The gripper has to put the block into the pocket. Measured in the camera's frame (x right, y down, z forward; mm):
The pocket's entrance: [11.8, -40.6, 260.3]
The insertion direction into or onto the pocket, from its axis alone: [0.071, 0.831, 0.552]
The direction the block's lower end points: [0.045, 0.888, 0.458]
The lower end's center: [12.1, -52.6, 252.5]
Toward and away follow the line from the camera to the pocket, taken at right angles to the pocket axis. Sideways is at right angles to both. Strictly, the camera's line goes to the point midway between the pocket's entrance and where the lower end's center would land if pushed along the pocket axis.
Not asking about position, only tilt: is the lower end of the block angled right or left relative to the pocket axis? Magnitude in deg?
1° left
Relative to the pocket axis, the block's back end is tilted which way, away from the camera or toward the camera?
Away
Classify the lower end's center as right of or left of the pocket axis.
Right
